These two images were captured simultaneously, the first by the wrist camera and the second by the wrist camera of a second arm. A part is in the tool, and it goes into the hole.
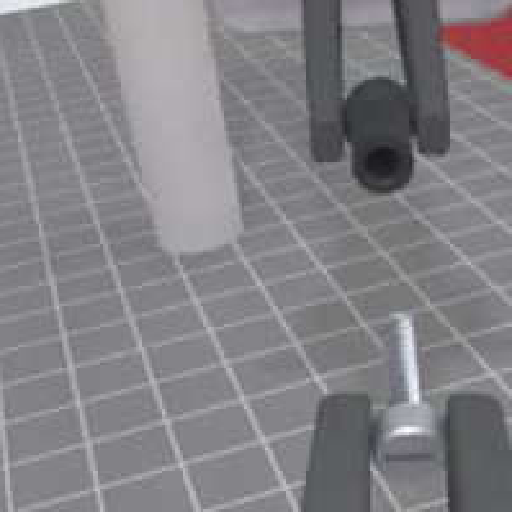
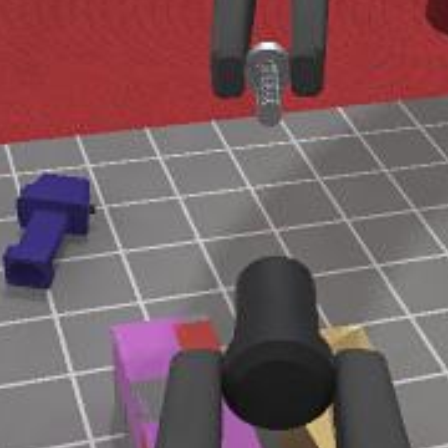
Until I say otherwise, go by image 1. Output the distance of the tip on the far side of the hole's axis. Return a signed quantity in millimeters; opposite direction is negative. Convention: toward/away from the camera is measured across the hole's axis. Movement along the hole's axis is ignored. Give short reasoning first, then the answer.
Image 1: tip at [398, 326], hole at [383, 165]
Image 2: tip at [269, 114], hole at [275, 290]
Let g be the gap along the axis, d the offset away from image 1's camera, and s the offset to the right in image 1
s ≈ 0.2 mm
In image 1 it looks 21.8 mm out along the axis: 0.45 g + 0.89 d = 21.8
In image 2 it looks 32.1 mm out along the axis: 0.54 g - 0.84 d + 0.09 s = 32.1
Solving: g = 54.6 mm, d = -3.1 mm
So: -3.1
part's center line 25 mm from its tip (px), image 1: [409, 448]
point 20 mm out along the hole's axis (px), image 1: [388, 221]
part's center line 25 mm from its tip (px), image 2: [267, 67]
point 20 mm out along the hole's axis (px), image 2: [272, 221]
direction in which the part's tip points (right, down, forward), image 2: [0.00, 0.63, -0.78]
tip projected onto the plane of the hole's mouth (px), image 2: [275, 271]
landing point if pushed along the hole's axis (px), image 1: [382, 149]
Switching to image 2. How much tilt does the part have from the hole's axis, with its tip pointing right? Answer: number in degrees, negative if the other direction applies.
0
